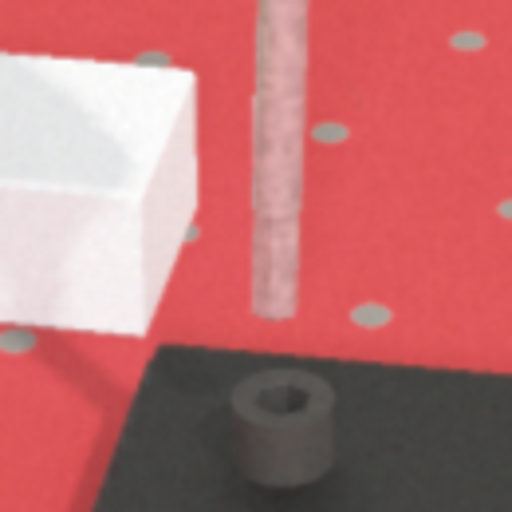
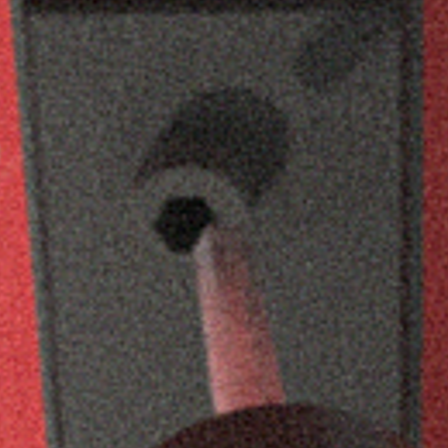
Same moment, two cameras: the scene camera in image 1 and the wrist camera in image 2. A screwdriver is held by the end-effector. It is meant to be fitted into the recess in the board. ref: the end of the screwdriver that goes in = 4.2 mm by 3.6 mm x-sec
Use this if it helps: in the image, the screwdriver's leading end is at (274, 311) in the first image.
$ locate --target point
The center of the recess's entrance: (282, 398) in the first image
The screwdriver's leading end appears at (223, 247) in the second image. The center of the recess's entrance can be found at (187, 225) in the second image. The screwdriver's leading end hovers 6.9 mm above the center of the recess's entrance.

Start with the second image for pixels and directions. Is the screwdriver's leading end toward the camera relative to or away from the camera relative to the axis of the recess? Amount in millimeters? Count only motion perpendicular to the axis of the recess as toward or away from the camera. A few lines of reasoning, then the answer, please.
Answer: The second image: leading end at (223, 247), recess at (187, 225)
The first image: leading end at (274, 311), recess at (282, 398)
Let g be the gap along the axis, d the offset away from the second image's camera, and s the offset to the right in the second image
s ≈ 2.7 mm
In the second image it looks 1.2 mm out along the axis: 0.4 g + 0.92 d - 0.02 s = 1.2
In the first image it looks 7.4 mm out along the axis: 0.82 g - 0.18 d + 0.54 s = 7.4
Solving: g = 6.9 mm, d = -1.6 mm
Answer: toward, 1.6 mm
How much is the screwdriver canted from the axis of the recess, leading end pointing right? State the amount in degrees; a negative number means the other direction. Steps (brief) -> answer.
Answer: Leading end at (223, 247)
20 mm back along its center line: (246, 387)
If it were straight, that would be at (212, 383)
The difference has a component of 35.1 px right
At about 16.62 px/mm, that's 35.1 / 16.62 = 2.1 mm
Its rear end leans asin(2.1 / 20) = 6° that way, so its leading end points left
Answer: -6
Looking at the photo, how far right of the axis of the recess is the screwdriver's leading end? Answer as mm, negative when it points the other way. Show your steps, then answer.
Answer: Leading end at (223, 247), recess at (187, 225)
Gap along the axis ≈ 6.9 mm
Pushed straight in, it lands at (226, 208)
Its miss has a component of 37.3 px right
Scale that way ≈ 14.02 px/mm
Offset = 37.3 / 14.02 = 2.7 mm
Answer: +2.7
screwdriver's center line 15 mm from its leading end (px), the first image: (278, 152)
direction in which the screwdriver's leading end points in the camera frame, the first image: [-0.05, 0.91, 0.42]
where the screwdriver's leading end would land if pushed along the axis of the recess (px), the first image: (274, 378)
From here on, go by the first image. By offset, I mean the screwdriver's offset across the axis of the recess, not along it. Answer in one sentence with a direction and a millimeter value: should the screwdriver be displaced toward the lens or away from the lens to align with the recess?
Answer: It should be displaced 3.0 mm toward the lens.
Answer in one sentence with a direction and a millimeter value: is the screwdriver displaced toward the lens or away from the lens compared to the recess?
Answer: It is displaced 3.0 mm away from the lens.
